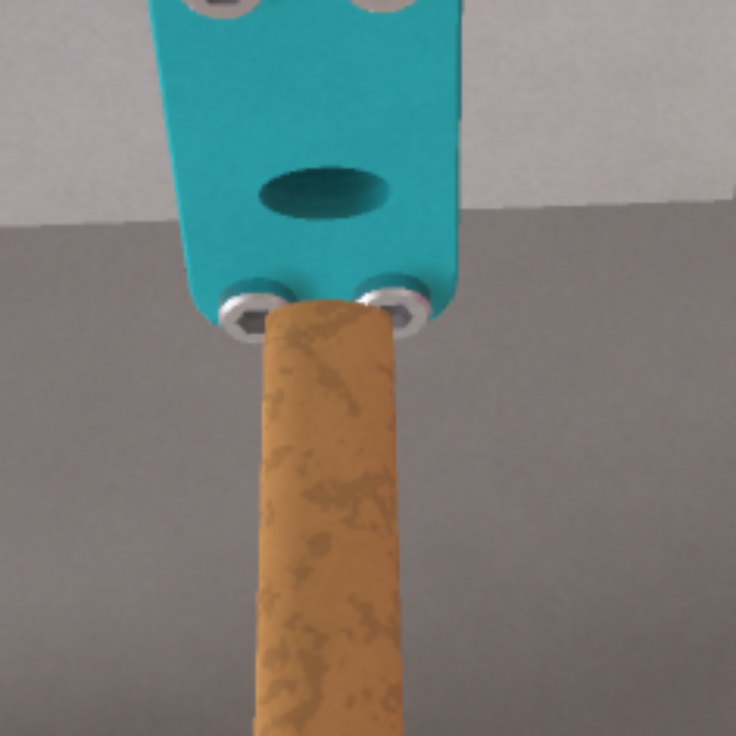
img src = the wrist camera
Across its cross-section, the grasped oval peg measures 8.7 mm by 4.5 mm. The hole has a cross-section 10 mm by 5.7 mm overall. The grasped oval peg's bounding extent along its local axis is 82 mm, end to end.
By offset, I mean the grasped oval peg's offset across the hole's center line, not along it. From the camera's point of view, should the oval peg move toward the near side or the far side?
Toward the far side.
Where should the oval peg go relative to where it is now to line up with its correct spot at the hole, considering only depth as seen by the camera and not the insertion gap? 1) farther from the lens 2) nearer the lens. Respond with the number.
1
